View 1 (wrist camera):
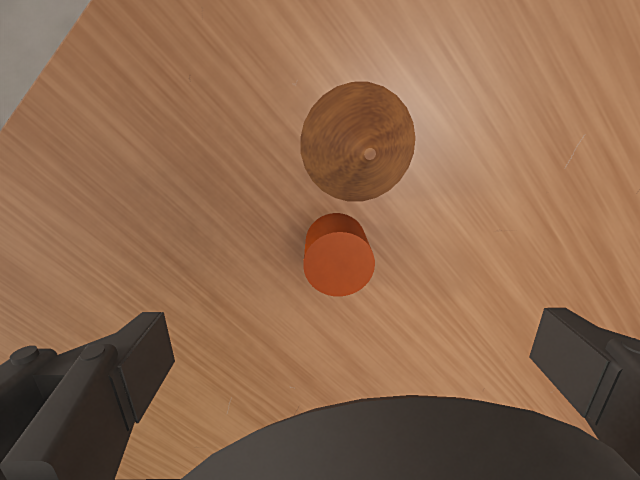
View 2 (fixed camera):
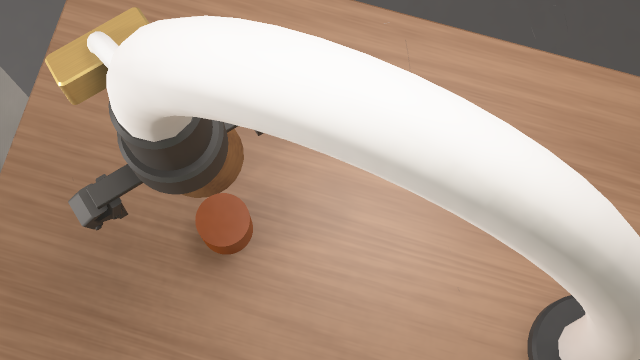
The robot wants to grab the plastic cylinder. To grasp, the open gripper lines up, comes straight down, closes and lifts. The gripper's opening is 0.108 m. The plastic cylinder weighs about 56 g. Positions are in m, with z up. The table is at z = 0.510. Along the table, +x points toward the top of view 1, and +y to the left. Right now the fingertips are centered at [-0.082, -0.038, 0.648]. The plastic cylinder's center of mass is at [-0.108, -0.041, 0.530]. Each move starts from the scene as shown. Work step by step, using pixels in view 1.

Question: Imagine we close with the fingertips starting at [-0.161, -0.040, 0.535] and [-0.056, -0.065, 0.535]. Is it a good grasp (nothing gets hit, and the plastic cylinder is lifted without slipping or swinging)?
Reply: Open fingertips: [334, 321] and [380, 177]
Their height above the table: 0.025 m
Way in: a finger hits the cone at [376, 164].
Answer: No.

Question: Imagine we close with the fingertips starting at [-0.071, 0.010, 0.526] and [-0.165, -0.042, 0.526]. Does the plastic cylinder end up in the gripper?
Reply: Open fingertips: [260, 198] and [337, 319]
Their height above the table: 0.016 m
Way in: clear.
The fingers overlap it by 0.024 m from their tips.
They meet a corner or a slope.
That's too steep for friction to hold.
Answer: No

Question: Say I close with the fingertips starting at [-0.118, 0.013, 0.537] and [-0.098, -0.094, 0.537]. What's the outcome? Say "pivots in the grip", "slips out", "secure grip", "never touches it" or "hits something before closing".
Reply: Open fingertips: [258, 270] and [419, 243]
Their height above the table: 0.027 m
Way in: clear.
The fingers overlap it by 0.013 m from their tips.
Width at the pads: 0.044 m
Once gripped, the pads press on it head-on.
Weight: about 56 g
Center of mass: [337, 252], 0.000 m horizontally from the middle of where it's gripped
The pads can hold that.
Answer: secure grip

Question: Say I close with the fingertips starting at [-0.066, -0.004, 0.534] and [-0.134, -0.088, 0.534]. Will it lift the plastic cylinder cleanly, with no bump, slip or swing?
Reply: Open fingertips: [280, 193] and [403, 289]
Their height above the table: 0.024 m
Way in: clear.
The fingers overlap it by 0.016 m from their tips.
Width at the pads: 0.044 m
Once gripped, the pads press on it about 5° from head-on.
Weight: about 56 g
Center of mass: [337, 252], 0.009 m horizontally from the middle of where it's gripped
The pads can hold that.
Answer: Yes

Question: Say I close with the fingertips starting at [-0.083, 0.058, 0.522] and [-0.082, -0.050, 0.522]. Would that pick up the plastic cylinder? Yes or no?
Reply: Open fingertips: [191, 215] and [351, 213]
Their height above the table: 0.012 m
Way in: a finger hits the plastic cylinder at [356, 235].
Answer: No

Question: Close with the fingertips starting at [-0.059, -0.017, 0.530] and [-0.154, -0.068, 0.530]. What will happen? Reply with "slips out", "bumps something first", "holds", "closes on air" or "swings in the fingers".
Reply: Open fingertips: [300, 180] and [373, 308]
Their height above the table: 0.020 m
Way in: clear.
The fingers overlap it by 0.020 m from their tips.
Width at the pads: 0.044 m
Once gripped, the pads press on it head-on.
Weight: about 56 g
Center of mass: [337, 252], 0.002 m horizontally from the middle of where it's gripped
The pads can hold that.
Answer: holds
